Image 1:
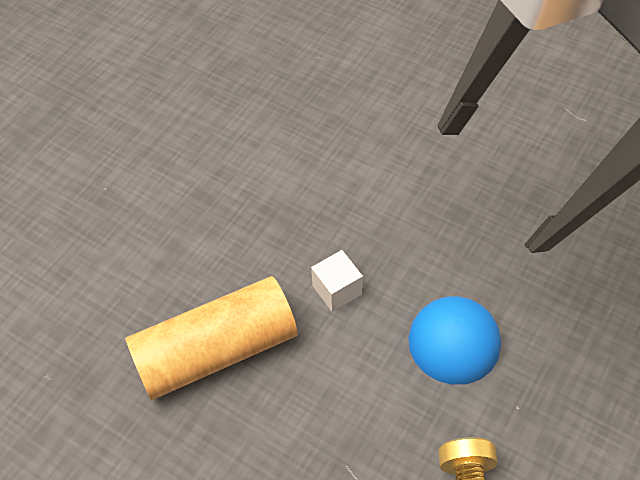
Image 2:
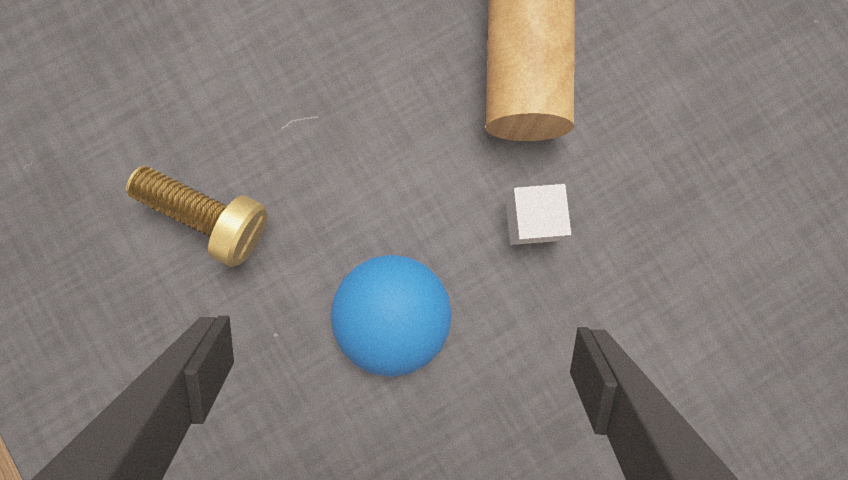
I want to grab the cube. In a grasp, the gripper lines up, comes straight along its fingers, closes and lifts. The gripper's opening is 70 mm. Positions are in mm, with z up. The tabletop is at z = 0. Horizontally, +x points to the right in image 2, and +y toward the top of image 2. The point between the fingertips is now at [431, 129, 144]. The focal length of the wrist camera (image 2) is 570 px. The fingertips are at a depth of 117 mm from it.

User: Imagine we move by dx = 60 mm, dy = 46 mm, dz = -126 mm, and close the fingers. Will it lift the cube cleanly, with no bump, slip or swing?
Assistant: Yes

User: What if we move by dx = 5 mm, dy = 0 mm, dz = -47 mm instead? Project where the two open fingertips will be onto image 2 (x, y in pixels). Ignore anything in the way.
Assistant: [299, 330] and [543, 338]

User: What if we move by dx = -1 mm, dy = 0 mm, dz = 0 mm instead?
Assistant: [230, 338] and [570, 349]
